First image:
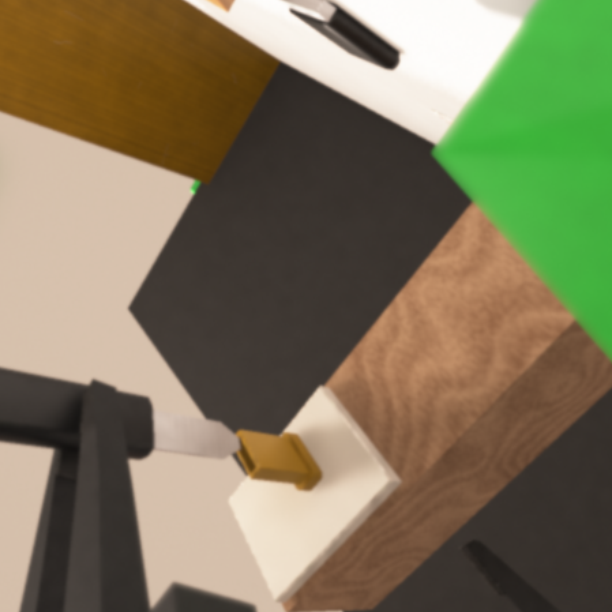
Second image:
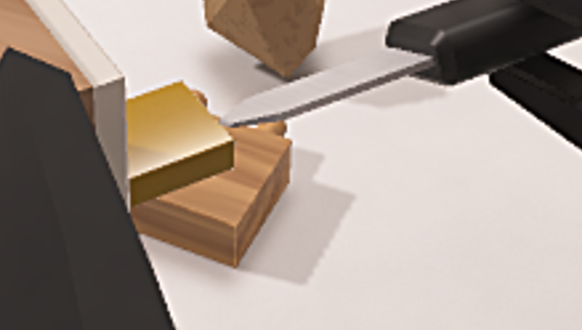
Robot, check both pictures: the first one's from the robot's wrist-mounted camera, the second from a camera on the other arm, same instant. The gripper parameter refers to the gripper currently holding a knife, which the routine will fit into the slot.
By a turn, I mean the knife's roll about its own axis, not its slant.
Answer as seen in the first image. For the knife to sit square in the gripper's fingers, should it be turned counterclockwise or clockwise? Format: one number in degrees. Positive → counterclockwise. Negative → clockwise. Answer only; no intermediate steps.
26
